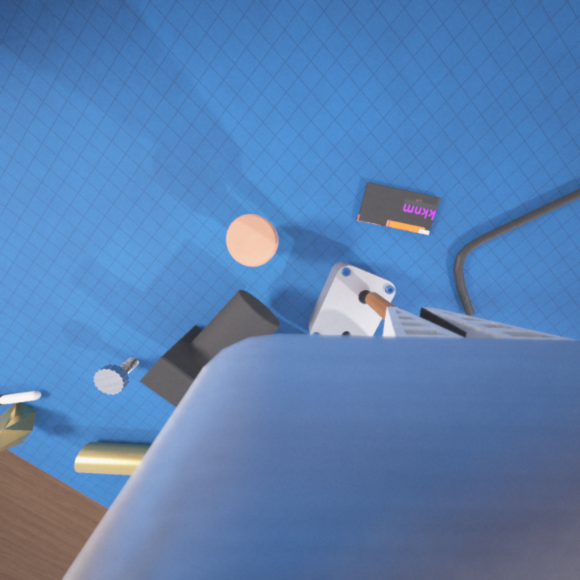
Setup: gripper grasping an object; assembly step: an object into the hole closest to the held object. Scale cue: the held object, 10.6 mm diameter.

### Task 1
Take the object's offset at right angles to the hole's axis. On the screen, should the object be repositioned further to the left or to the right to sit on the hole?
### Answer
It should be repositioned further to the left.

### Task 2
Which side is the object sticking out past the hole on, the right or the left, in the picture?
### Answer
right

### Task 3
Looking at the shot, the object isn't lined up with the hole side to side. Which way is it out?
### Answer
Right
